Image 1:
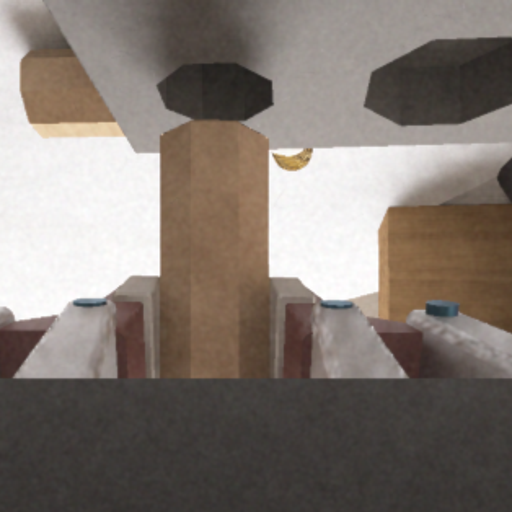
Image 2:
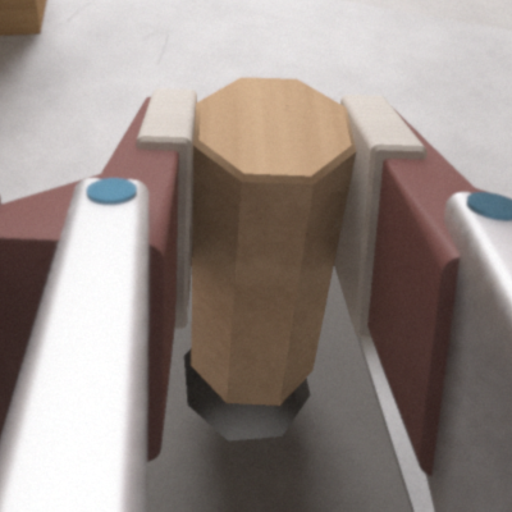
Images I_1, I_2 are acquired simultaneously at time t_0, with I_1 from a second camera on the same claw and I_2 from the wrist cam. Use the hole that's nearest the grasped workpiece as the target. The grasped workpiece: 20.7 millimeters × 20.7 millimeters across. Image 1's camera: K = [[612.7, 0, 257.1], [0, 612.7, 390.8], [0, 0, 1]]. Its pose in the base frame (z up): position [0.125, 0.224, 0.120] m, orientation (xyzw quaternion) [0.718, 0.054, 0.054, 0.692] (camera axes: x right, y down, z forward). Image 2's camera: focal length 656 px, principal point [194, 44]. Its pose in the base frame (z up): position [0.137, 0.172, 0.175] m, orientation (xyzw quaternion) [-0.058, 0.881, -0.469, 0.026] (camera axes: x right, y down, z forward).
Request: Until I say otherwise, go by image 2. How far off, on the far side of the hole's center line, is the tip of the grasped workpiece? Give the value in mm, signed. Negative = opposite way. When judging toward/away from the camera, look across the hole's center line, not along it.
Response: -0.4
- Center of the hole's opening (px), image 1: [216, 95]
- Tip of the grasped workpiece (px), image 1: [214, 143]
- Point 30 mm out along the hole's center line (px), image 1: [216, 244]
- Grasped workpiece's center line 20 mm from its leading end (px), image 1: [214, 243]
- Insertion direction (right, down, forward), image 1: [0.00, -1.00, 0.04]
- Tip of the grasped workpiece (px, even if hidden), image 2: [250, 346]
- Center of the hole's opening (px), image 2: [245, 375]
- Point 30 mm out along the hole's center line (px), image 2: [255, 272]
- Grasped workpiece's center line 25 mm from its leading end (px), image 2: [260, 254]
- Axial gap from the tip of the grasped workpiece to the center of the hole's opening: 9.9 mm
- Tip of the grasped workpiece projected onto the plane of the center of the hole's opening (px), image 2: [247, 377]
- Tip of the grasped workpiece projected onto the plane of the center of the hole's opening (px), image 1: [214, 94]
